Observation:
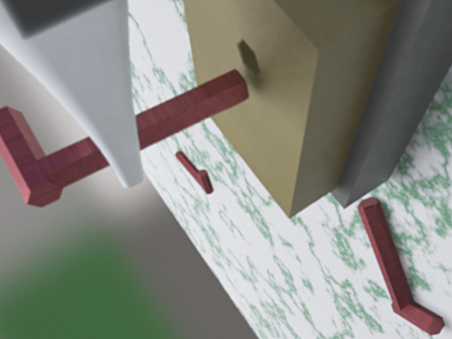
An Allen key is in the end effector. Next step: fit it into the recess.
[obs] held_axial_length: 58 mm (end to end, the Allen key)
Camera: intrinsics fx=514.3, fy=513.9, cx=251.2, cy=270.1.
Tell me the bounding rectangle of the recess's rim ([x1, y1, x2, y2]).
[238, 40, 259, 75]
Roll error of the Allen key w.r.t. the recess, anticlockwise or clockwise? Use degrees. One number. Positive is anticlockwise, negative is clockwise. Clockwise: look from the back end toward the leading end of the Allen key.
1
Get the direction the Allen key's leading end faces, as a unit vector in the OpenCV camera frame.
[0.85, -0.48, 0.22]
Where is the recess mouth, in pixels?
(248, 58)
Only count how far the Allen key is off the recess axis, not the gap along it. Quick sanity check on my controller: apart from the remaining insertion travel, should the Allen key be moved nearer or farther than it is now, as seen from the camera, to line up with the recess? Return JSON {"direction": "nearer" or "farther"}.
{"direction": "nearer"}
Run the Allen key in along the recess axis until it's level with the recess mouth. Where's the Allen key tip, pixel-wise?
(249, 79)
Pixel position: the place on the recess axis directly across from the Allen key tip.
(239, 63)
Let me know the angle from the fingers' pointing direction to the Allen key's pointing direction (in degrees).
86
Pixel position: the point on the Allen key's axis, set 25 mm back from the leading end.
(151, 126)
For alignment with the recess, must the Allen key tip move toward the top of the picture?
yes
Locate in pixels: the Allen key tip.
(241, 84)
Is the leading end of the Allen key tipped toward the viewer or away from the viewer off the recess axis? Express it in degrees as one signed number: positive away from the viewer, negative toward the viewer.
1
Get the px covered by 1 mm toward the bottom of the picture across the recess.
4.5
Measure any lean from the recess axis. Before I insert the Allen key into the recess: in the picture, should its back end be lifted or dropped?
Dropped
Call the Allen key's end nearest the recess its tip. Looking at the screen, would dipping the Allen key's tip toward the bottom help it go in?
No
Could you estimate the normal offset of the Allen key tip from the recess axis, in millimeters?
7
